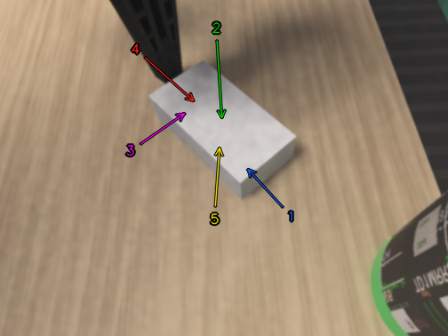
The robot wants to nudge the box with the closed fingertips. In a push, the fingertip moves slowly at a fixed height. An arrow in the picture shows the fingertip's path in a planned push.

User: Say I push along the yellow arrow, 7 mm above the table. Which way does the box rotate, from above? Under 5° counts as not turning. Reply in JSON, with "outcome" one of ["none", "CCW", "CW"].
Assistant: {"outcome": "CCW"}
